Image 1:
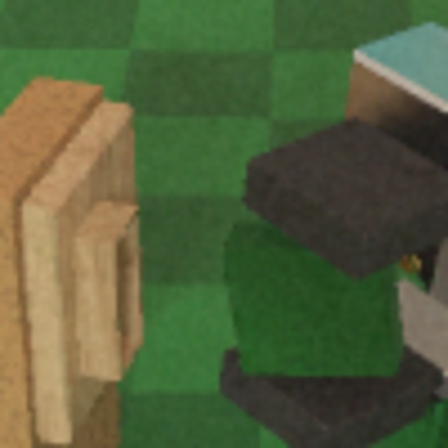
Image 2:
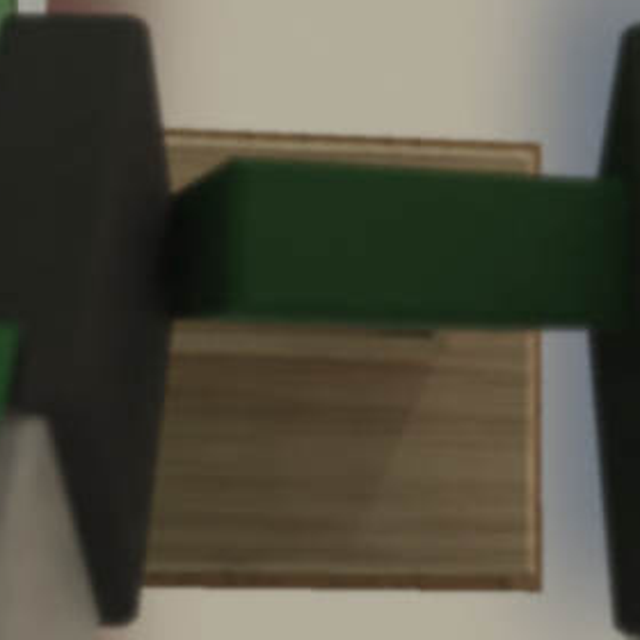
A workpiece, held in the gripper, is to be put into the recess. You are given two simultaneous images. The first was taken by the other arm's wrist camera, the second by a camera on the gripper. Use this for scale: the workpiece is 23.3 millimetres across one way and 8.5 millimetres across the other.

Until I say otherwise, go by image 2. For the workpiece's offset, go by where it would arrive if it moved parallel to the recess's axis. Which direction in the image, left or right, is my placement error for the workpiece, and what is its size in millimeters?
Right, 2.0 mm
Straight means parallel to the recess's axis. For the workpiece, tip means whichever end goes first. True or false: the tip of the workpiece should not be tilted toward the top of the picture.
True
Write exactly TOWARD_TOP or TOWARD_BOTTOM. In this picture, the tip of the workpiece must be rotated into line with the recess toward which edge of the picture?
TOWARD_BOTTOM
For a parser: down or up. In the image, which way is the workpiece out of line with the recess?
down
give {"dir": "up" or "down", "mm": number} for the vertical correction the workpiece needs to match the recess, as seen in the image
{"dir": "up", "mm": 0.8}
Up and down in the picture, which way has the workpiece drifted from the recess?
Down
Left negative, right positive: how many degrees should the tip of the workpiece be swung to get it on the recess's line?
8°
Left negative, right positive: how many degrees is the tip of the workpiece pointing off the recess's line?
-8°
